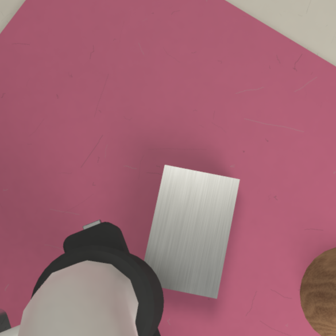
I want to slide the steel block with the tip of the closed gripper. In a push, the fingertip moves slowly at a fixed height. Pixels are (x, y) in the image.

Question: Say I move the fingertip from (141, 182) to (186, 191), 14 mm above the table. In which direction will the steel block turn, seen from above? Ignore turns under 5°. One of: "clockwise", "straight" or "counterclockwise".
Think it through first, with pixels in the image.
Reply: In the image, it goes mostly right.
The center of mass is at (191, 232).
The push's line passes above the center of mass.
Pushing right, above the center of mass, turns it clockwise.
Answer: clockwise
